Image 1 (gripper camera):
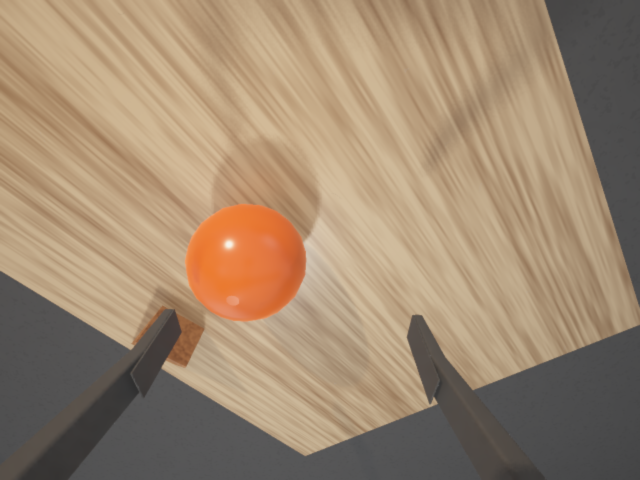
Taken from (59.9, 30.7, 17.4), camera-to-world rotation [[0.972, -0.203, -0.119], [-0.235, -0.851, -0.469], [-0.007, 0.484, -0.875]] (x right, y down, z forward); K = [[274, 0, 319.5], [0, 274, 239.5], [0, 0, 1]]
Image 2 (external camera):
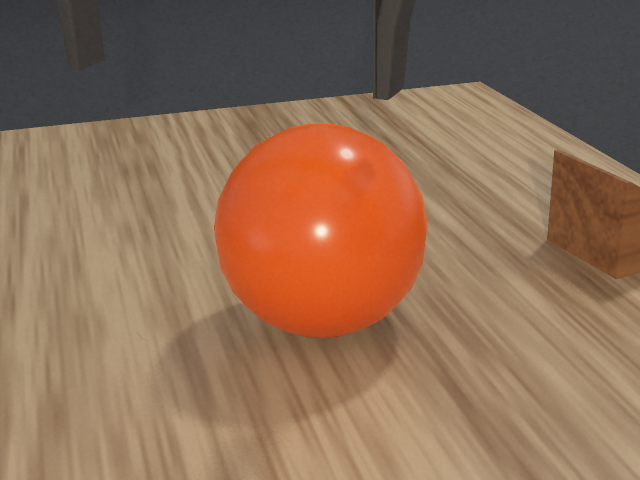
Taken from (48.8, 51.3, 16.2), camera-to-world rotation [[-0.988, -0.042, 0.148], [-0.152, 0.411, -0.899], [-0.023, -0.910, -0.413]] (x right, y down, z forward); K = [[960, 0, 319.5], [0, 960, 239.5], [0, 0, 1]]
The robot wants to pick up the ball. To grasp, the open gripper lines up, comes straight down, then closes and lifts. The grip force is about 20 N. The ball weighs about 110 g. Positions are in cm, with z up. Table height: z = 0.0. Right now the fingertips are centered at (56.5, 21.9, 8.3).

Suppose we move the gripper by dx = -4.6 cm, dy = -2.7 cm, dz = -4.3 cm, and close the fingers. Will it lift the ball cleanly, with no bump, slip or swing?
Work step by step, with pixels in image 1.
Open fingertips: (164, 313) and (323, 317)
Their height above the table: 4.0 cm
Way in: clear.
The fingers overlap it by 0.8 cm from their tips.
They only catch its edge, so the first finger pushes it aside.
Answer: No
